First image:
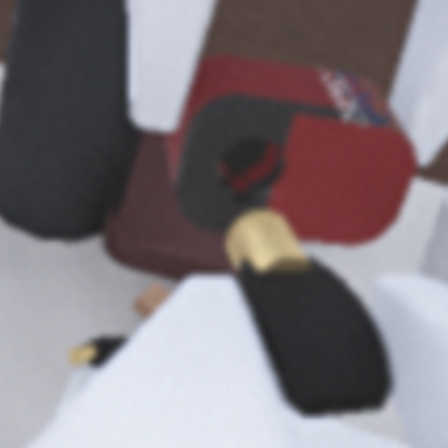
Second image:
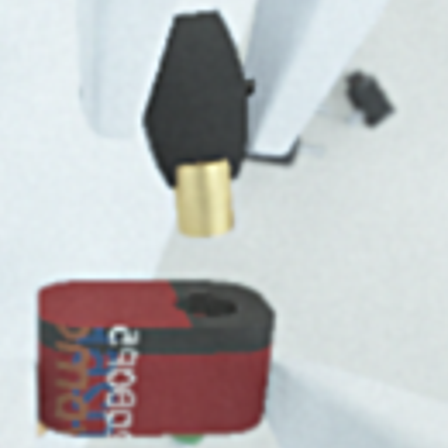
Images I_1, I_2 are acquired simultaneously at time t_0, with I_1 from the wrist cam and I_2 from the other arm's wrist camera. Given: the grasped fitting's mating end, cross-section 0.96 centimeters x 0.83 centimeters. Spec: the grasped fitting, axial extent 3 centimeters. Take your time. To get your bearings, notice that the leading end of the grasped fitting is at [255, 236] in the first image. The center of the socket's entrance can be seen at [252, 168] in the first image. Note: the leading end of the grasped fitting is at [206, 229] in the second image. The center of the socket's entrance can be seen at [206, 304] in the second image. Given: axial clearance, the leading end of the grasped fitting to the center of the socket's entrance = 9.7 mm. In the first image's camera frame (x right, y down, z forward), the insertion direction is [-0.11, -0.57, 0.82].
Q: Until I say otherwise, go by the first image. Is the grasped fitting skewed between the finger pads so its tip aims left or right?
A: Left

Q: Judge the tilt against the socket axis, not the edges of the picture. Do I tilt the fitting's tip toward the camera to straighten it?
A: No.

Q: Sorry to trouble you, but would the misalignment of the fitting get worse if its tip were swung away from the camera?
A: No

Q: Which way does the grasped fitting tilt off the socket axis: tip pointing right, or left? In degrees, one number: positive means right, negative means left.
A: -8

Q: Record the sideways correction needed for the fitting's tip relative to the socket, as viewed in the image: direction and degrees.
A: Right, 8°

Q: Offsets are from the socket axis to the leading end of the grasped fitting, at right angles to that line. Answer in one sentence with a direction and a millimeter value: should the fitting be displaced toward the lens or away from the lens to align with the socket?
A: It should be displaced 4 mm toward the lens.

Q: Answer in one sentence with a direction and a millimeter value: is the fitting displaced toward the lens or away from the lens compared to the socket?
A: It is displaced 4 mm away from the lens.
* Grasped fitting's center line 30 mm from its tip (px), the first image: [348, 400]
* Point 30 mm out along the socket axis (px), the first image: [301, 311]
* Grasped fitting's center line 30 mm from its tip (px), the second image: [181, 16]
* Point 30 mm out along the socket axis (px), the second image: [218, 87]
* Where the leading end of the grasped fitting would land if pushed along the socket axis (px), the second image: [201, 293]
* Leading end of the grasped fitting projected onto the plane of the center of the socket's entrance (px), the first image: [243, 195]

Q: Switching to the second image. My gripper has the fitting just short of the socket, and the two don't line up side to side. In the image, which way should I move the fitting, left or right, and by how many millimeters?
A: Right, 1 mm

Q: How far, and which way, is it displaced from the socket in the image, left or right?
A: 1 mm left
